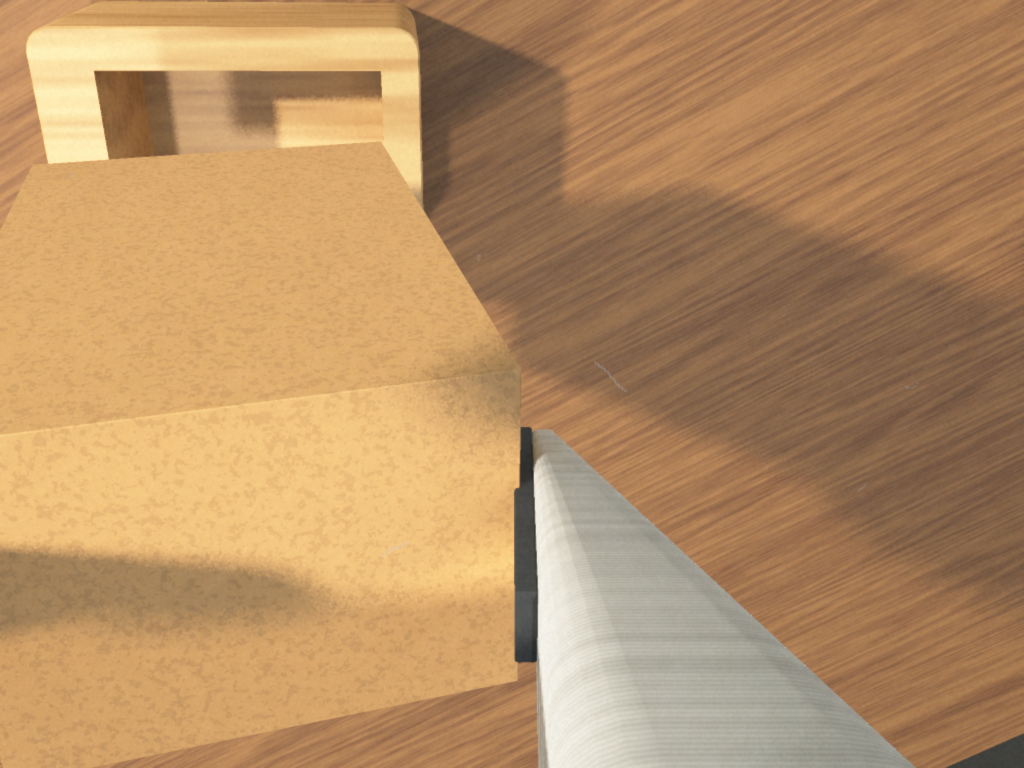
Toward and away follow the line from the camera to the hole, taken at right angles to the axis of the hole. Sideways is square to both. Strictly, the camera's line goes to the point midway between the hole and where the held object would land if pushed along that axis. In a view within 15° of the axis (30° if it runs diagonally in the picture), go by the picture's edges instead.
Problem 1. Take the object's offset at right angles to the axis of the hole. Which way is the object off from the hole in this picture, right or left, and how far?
Right, 3 mm

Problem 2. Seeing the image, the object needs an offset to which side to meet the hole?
The left

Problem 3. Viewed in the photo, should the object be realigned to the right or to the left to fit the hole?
Left

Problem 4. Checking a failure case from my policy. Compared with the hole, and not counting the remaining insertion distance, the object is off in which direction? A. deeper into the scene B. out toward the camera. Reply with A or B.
A

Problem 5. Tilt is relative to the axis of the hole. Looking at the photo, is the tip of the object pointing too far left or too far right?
It's pointing too far left.

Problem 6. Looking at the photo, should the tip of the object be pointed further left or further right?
It should be pointed further right.
